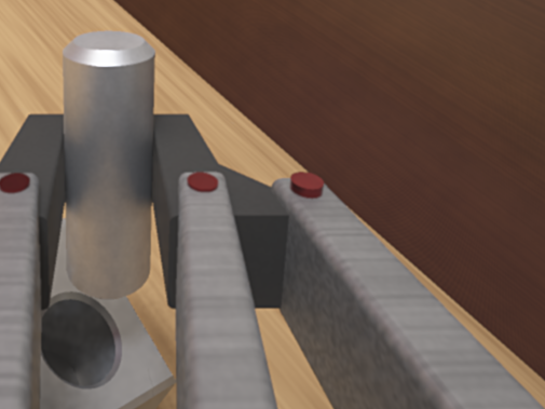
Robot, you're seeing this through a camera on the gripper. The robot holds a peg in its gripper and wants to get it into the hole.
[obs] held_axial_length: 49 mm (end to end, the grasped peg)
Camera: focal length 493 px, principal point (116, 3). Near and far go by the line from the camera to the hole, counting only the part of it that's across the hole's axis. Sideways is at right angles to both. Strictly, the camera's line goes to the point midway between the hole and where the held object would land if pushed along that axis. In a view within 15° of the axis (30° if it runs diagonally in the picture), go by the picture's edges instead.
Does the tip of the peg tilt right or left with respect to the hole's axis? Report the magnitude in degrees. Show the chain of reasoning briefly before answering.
Tip at (108, 274)
30 mm back along its center line: (108, 138)
If it were straight, that would be at (175, 166)
The difference has a component of 72.2 px left
At about 5.47 px/mm, that's 72.2 / 5.47 = 13.2 mm
Its tail end leans asin(13.2 / 30) = 26° that way, so its tip points right
Answer: 26 degrees right
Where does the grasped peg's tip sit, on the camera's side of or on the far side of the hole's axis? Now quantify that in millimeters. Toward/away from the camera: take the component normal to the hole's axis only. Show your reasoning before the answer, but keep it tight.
Tip at (108, 274), hole at (79, 336)
Gap along the axis ≈ 14.7 mm
Pushed straight in, it lands at (80, 319)
Its miss has a component of 13.3 px away from the camera
Scale that way ≈ 4.25 px/mm
Offset = 13.3 / 4.25 = 3.1 mm
Answer: 3.1 mm to the far side
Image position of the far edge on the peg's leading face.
(121, 254)
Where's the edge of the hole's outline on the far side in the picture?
(98, 306)
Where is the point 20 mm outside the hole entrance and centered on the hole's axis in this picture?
(120, 272)
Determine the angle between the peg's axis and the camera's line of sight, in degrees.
49
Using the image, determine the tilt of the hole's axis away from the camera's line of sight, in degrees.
39
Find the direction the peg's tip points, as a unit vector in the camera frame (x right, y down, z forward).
[0.00, 0.98, 0.21]
